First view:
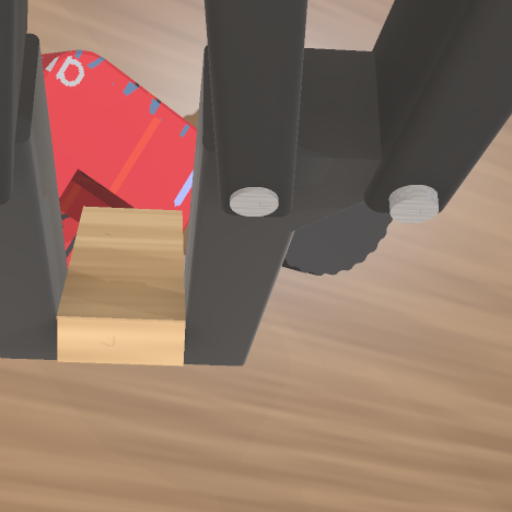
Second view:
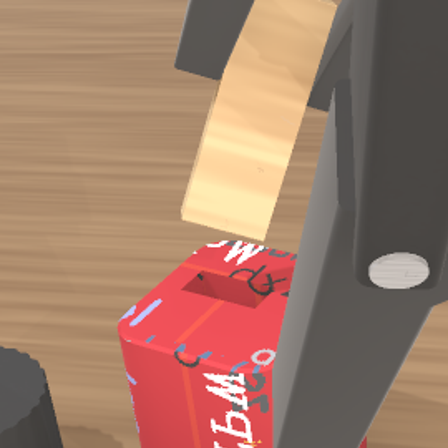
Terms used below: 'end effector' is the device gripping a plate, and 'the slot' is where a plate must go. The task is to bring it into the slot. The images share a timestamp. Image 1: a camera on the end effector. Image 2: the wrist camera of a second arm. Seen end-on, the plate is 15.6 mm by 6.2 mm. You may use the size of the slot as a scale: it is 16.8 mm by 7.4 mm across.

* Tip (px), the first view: (132,226)
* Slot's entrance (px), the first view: (105,214)
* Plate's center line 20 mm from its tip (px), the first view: (127,272)
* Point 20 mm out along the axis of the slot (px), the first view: (151,226)
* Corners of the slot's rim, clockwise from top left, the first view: (77,168), (155,222), (132,258), (54,206)
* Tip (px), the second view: (221,226)
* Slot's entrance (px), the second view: (227,289)
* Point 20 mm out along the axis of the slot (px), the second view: (215,196)
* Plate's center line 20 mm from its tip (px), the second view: (252,122)
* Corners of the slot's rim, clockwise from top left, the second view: (180,289), (202,270), (275,288), (255,308)
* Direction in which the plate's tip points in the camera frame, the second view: [-0.28, 0.88, 0.38]
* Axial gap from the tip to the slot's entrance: 13.3 mm
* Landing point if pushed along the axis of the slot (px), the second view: (229,286)
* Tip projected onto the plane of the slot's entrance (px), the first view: (103,218)
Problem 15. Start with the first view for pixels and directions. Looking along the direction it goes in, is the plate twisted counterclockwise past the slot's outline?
Yes.
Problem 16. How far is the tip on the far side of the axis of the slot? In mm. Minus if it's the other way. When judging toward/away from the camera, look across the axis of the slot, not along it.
-0.2
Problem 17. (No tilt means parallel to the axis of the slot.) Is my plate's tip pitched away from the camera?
Yes.
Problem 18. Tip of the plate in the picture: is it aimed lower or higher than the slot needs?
higher
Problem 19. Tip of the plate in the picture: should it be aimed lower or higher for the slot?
lower
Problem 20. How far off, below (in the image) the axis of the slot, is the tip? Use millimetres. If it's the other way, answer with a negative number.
0.8
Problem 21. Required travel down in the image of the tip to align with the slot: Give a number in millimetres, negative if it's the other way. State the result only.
-0.8
